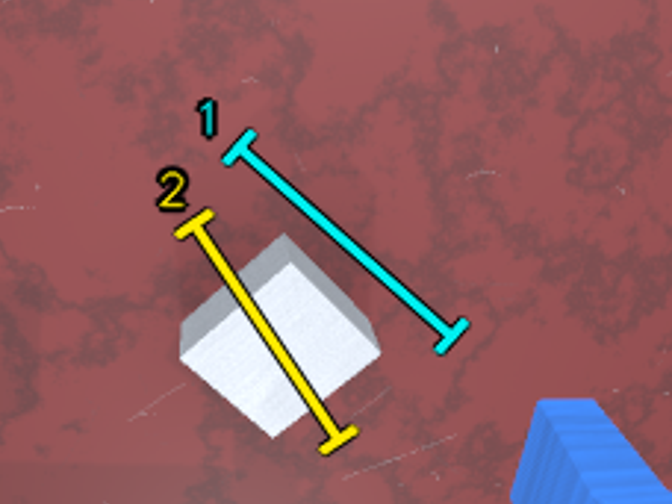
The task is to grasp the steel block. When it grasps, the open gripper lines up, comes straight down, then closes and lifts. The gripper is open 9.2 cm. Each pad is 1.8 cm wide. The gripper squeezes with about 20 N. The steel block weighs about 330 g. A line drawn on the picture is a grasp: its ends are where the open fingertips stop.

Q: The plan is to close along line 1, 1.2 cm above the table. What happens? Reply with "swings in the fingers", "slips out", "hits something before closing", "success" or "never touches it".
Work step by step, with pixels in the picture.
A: Open fingertips: (239, 147) and (451, 336)
Way in: clear.
Between the pads: nothing. They close 0.4 cm to the side of it.
Answer: never touches it
